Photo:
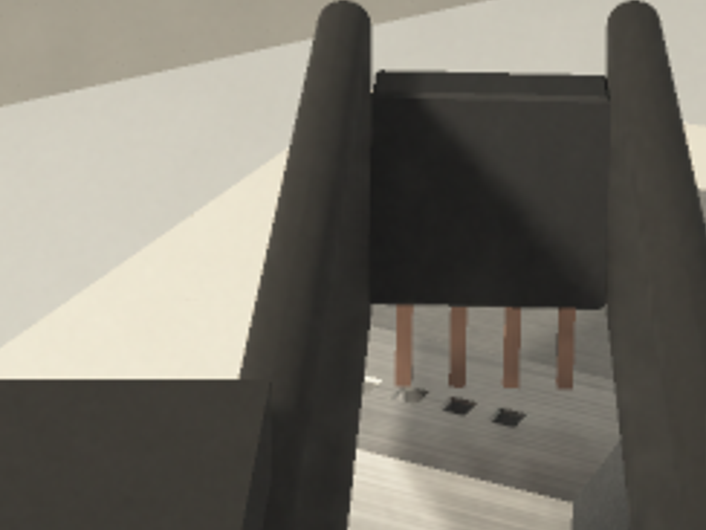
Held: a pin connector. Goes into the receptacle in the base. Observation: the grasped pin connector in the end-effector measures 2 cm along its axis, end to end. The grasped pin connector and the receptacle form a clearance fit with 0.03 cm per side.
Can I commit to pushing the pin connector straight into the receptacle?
No. Roll the pin connector 24° clockwise, as seen from its rear end. Move the pin connector 0.003 m left and 0.001 m away from the camera. Then guide it straight in.
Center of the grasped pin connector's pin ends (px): (483, 384)
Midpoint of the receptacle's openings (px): (433, 400)
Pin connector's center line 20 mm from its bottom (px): (491, 90)
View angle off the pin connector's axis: 63°
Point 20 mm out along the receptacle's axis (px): (437, 111)
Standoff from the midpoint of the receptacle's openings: 0.002 m
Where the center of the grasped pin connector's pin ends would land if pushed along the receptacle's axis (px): (483, 412)
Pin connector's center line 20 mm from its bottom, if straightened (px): (488, 91)
